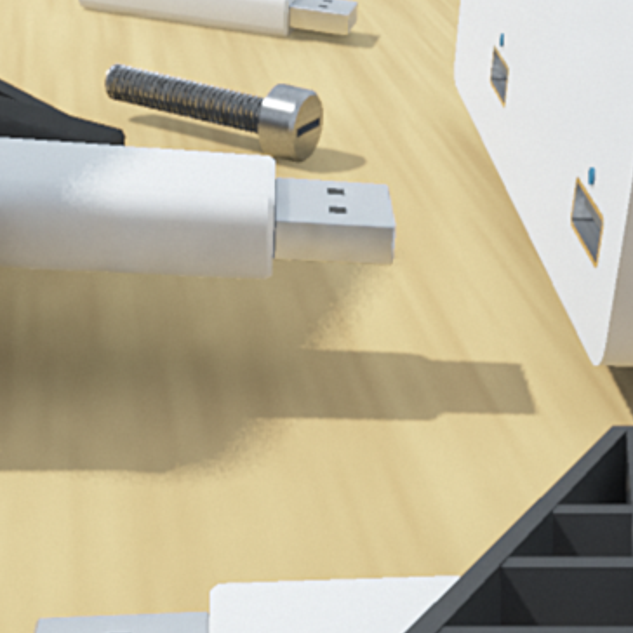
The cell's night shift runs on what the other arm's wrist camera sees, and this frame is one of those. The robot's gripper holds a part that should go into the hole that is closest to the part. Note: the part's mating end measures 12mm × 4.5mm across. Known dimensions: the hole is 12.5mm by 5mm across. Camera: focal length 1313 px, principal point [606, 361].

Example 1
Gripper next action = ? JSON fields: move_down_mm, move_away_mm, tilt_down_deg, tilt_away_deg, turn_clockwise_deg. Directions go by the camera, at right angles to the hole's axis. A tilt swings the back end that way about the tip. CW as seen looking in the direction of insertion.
{"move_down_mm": -1.3, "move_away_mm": 1.4, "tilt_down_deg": 1, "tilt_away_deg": -2, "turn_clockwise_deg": 0}

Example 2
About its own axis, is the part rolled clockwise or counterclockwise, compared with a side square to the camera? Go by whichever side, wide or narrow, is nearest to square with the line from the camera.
clockwise

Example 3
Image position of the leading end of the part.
[390, 224]

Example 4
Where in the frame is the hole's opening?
[586, 221]

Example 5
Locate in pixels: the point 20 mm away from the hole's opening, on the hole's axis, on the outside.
[406, 212]

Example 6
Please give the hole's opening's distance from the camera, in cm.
14.7 cm

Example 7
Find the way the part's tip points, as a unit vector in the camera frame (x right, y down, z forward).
[0.97, 0.03, 0.26]

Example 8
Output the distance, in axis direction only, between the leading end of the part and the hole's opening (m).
0.0218 m

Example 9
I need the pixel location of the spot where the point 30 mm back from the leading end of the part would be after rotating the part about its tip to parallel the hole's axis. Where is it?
[86, 210]

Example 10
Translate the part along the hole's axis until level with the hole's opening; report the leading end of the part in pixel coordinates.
[589, 233]

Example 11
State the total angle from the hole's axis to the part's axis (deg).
1.7°
